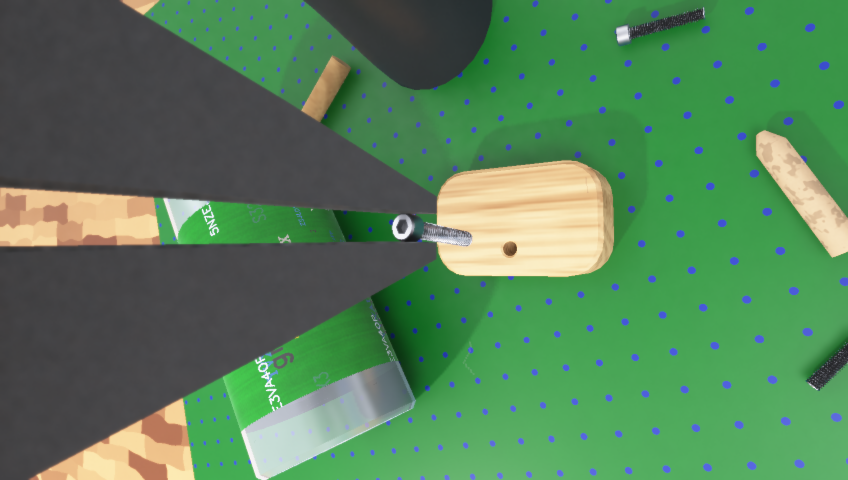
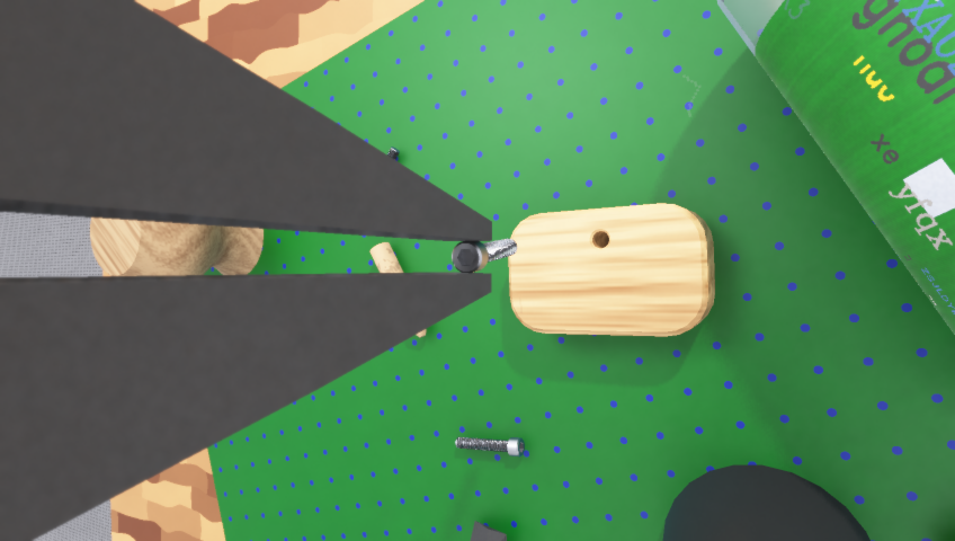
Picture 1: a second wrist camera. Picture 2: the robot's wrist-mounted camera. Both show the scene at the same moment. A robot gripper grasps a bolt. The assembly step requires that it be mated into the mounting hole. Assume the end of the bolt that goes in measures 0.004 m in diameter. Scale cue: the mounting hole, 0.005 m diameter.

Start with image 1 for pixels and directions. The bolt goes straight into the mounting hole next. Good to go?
Not yet. Swing the bolt's tail end 5 degrees down in the image and 6 degrees toward the camera, pivoting on its tip. Move the bolt 2.5 mm down in the image and 7.2 mm away from the camera. Then guide it straight in.

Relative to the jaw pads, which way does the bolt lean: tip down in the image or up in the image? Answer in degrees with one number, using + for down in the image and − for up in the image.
6
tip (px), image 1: (466, 239)
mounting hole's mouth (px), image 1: (509, 248)
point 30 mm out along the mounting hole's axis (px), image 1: (468, 248)
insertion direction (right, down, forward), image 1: [0.53, 0.02, 0.85]
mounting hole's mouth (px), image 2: (600, 239)
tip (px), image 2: (509, 247)
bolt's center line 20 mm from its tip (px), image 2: (475, 255)
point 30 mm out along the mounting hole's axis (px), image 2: (563, 237)
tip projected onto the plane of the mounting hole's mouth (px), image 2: (576, 248)
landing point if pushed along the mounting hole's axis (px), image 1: (530, 241)
